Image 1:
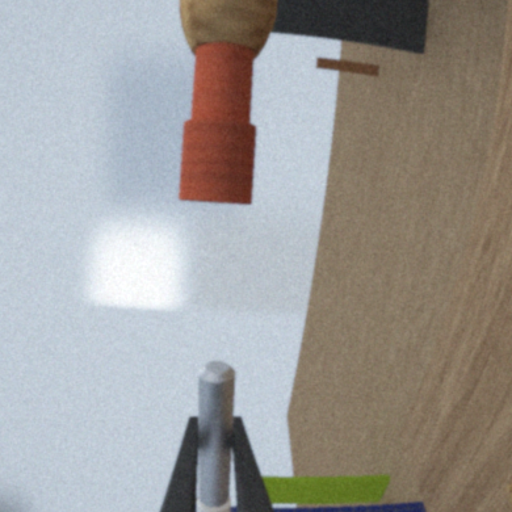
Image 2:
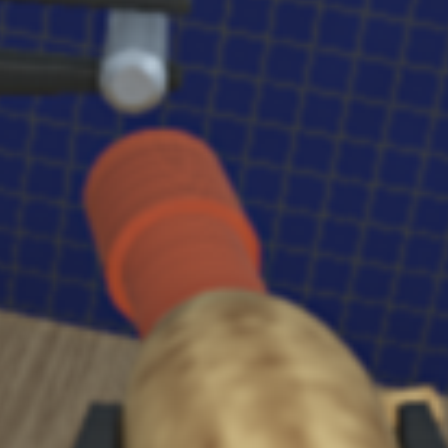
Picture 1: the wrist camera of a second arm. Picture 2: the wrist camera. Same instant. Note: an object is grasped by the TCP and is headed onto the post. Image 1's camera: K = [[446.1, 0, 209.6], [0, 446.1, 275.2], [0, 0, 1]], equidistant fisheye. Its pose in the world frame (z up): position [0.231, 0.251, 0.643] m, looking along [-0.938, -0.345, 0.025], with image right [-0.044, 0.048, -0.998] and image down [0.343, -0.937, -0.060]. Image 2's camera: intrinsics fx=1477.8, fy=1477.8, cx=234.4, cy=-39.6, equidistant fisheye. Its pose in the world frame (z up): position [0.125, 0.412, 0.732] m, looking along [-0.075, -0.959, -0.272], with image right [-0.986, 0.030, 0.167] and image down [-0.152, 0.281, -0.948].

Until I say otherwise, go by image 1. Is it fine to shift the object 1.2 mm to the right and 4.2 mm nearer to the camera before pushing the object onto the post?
Not yet. Swing the object's back end 3° to the left and 12° nearer to the camera, pivoting on its leading end. Then make that move, and slide it straight on.
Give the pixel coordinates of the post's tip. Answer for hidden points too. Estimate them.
(217, 366)
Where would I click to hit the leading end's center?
(215, 202)
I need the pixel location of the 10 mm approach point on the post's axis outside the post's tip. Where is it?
(217, 336)
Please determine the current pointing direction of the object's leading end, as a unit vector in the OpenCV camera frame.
[-0.06, 0.99, 0.15]
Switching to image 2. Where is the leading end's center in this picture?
(154, 192)
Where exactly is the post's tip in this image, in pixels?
(132, 85)
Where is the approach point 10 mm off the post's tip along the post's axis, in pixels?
(130, 105)
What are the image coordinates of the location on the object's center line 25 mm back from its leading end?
(191, 285)
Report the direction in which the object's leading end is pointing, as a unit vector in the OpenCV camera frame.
[-0.23, -0.31, 0.92]
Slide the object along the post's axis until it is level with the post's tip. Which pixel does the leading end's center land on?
(158, 81)
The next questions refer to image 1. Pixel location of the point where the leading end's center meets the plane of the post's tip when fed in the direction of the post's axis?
(212, 359)
